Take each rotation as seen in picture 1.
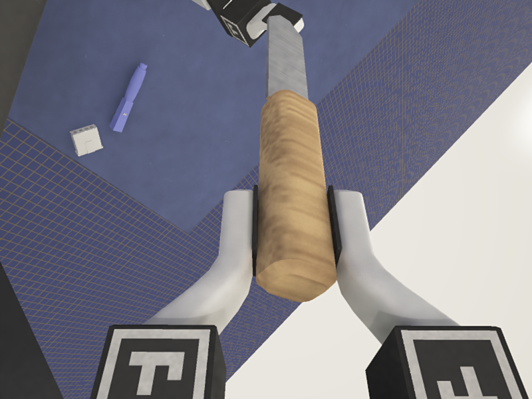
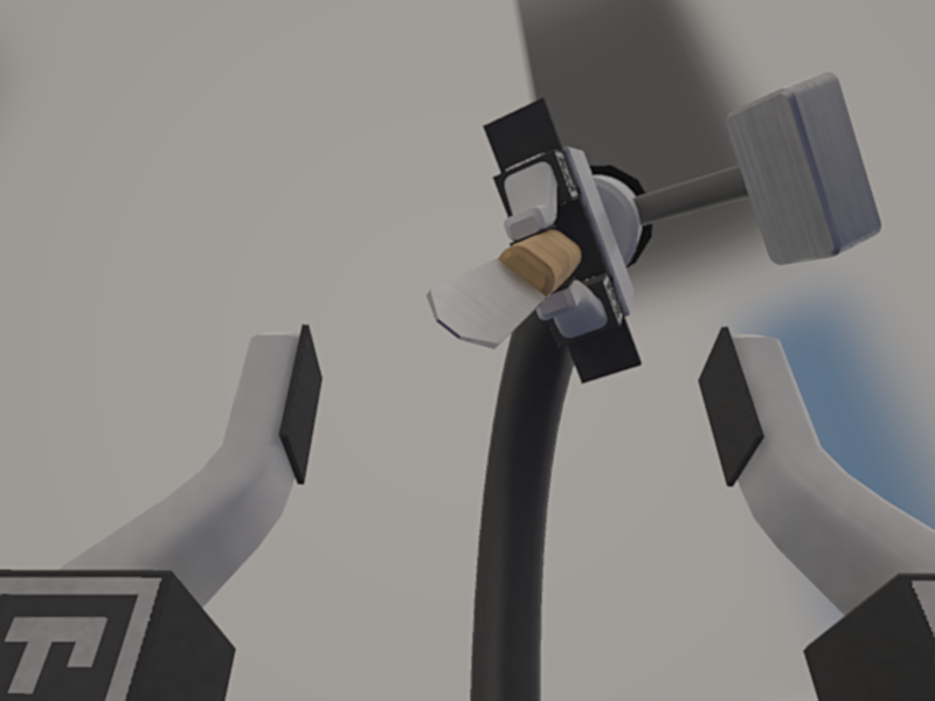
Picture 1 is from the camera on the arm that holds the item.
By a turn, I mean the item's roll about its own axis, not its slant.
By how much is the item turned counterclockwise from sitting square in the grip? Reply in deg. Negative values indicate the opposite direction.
-32

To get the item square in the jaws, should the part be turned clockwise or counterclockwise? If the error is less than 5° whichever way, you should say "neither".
Counterclockwise
